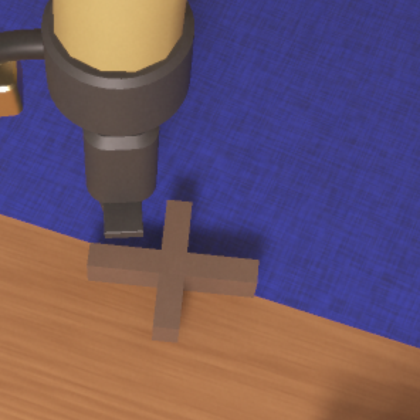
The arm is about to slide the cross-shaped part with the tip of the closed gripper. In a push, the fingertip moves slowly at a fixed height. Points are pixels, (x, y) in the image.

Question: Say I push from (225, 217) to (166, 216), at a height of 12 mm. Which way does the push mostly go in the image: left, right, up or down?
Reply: left

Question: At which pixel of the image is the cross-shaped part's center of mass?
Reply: (172, 270)

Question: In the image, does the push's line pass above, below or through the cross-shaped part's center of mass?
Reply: Above it

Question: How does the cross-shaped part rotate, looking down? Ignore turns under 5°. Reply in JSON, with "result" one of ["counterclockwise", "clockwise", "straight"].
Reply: {"result": "counterclockwise"}
